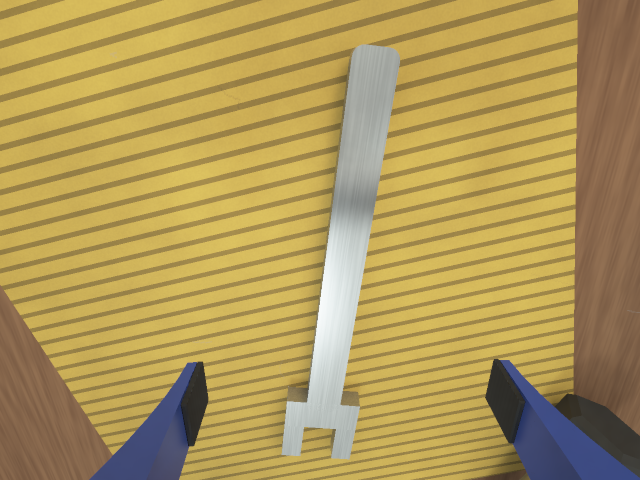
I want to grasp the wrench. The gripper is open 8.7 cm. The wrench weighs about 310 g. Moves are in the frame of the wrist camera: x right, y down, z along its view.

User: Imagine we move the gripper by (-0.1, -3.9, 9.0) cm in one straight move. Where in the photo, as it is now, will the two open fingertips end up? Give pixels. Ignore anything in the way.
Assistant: (252, 247) and (415, 246)

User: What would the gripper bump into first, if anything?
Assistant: The table
